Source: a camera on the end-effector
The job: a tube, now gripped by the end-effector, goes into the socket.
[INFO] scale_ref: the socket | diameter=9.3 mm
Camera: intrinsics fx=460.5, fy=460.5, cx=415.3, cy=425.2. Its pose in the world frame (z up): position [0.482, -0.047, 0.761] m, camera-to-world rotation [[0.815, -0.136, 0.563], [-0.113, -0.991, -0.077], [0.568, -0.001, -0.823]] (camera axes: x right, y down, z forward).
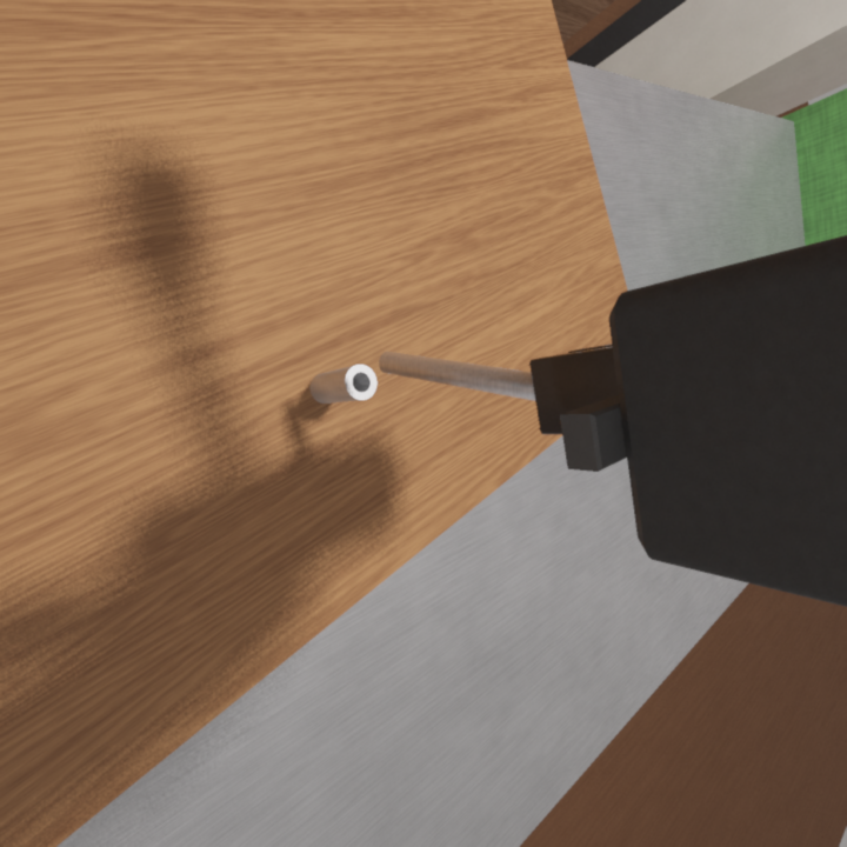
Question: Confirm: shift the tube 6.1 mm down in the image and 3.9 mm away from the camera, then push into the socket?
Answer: No. Swing the tube's rear end 15.3° up in the image and 13.5° toward the camera, pivoting on its tip. Then make that move, and slide it straight in.

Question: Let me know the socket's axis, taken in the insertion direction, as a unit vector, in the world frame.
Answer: [0.00, 0.00, -1.00]

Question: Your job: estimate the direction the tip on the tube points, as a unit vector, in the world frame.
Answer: [-0.25, 0.24, -0.94]

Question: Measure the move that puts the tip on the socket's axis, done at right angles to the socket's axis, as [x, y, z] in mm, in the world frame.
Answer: [4.4, -5.7, 0.0]

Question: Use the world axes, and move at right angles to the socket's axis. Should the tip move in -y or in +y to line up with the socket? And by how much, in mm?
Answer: -y, 5.7 mm
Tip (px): (386, 362)
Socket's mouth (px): (361, 382)
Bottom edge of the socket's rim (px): (363, 392)
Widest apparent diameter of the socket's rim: 21 px
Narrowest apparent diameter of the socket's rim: 18 px
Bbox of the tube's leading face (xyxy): [378, 351, 393, 373]
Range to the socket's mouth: 20.9 cm
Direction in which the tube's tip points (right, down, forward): [-0.76, -0.20, 0.61]
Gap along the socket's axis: 30.4 mm
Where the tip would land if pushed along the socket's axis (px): (351, 370)
